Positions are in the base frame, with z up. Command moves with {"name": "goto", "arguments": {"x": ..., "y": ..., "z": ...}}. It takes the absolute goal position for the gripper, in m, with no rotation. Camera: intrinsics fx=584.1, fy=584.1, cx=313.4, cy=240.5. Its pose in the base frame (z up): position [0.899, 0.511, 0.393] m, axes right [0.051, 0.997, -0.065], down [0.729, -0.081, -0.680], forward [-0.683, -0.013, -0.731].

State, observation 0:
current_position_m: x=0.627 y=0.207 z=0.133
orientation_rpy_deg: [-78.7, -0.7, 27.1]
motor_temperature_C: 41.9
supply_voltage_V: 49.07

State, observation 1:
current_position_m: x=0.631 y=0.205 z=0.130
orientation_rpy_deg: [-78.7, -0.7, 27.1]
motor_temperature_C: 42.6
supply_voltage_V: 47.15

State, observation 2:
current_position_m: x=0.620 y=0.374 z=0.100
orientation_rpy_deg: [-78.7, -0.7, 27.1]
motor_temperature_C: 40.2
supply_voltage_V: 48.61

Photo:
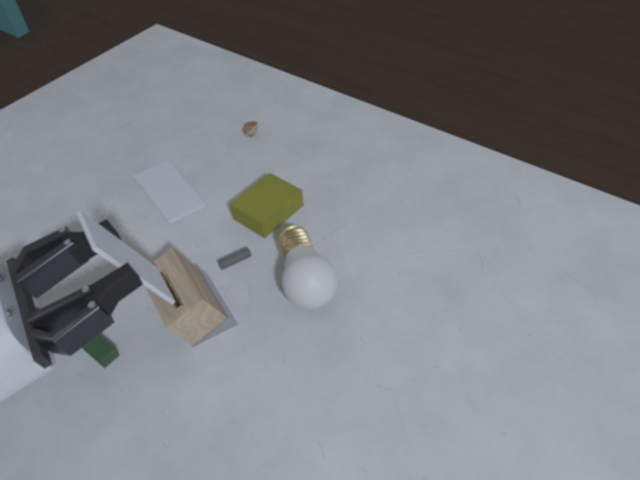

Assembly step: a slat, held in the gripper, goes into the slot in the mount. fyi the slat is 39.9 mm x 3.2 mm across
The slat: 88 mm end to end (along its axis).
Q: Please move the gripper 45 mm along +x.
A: {"name": "goto", "arguments": {"x": 0.665, "y": 0.374, "z": 0.100}}

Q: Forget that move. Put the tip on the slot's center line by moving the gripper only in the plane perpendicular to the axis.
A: {"name": "goto", "arguments": {"x": 0.620, "y": 0.374, "z": 0.100}}

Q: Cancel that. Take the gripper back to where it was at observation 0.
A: {"name": "goto", "arguments": {"x": 0.627, "y": 0.207, "z": 0.133}}
